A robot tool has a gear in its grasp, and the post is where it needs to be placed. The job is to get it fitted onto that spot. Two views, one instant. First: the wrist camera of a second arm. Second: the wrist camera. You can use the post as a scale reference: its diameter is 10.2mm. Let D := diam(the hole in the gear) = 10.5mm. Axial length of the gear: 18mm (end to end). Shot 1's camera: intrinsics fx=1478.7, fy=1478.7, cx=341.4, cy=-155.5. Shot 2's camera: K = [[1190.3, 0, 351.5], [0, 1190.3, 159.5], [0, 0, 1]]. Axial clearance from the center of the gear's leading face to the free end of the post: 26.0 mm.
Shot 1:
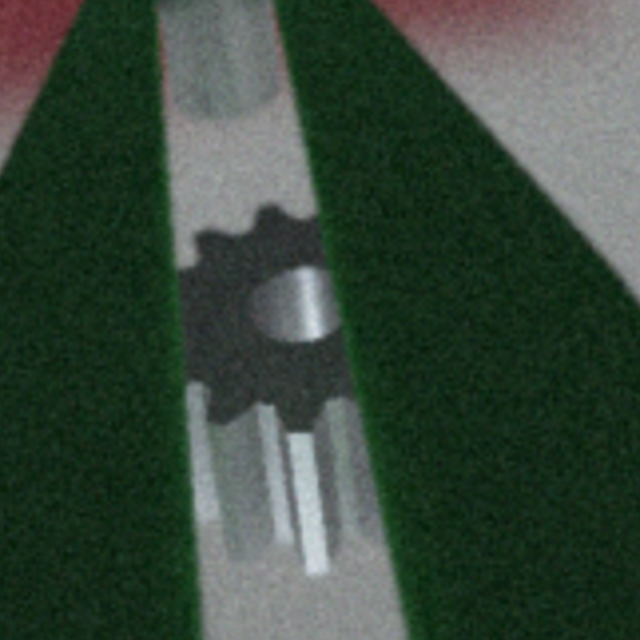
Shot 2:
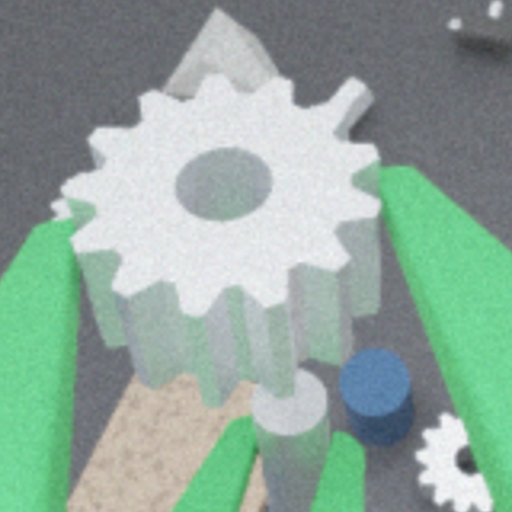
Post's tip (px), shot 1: [226, 89]
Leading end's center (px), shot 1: [301, 303]
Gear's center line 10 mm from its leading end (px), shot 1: [310, 380]
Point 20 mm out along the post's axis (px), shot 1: [251, 261]
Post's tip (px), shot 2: [289, 401]
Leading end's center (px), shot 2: [239, 281]
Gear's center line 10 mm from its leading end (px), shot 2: [230, 228]
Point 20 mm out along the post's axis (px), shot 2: [278, 315]
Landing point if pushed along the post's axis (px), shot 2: [257, 396]
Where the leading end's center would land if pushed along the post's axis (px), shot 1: [273, 83]

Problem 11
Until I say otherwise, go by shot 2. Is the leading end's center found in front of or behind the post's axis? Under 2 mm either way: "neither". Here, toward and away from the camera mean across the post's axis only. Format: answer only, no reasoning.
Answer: neither

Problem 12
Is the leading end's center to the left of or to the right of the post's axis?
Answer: Left

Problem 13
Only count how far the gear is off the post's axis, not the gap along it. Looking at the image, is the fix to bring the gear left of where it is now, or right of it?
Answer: The fix is to bring it right.
